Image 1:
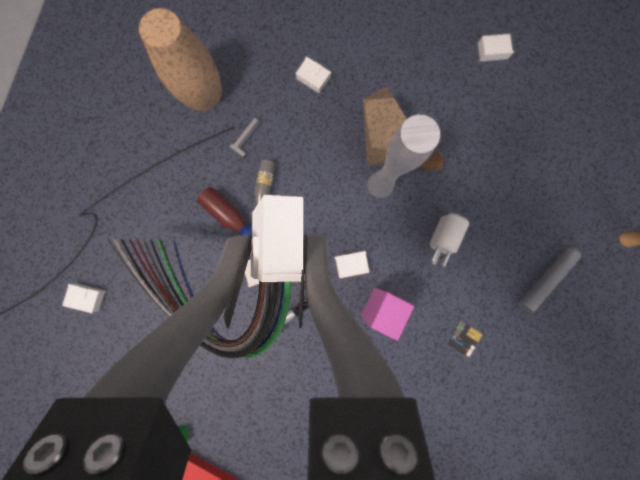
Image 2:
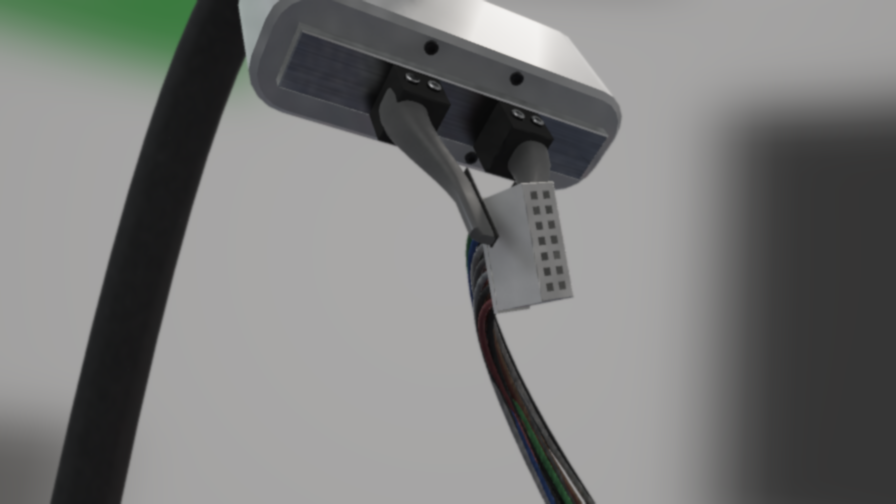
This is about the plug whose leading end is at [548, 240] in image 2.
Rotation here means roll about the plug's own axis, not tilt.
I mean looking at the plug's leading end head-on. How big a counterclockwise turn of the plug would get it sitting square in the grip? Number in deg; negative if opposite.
-17
